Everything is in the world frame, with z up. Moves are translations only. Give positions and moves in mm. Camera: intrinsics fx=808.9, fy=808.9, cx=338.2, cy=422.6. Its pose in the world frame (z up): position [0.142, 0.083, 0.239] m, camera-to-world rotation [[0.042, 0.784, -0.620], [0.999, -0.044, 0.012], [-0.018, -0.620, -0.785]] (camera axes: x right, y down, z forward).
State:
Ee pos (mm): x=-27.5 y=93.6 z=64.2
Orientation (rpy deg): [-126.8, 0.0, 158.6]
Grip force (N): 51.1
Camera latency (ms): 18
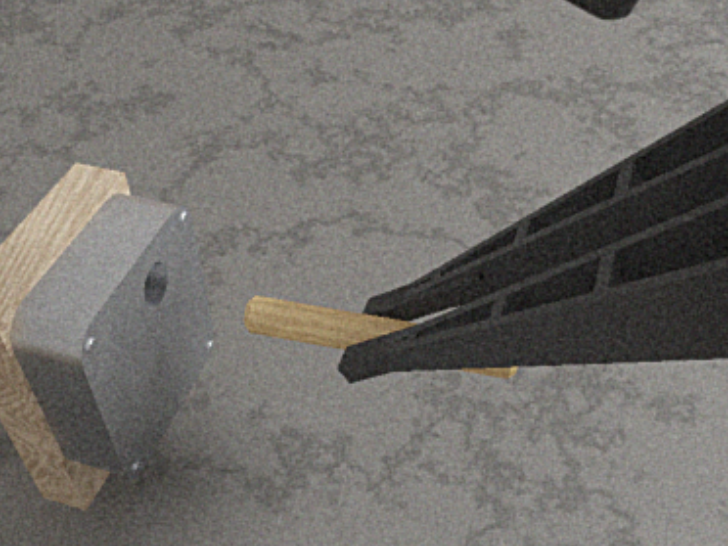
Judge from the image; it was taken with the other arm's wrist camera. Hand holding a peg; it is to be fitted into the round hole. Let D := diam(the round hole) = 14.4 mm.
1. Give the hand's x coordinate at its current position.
-27.5
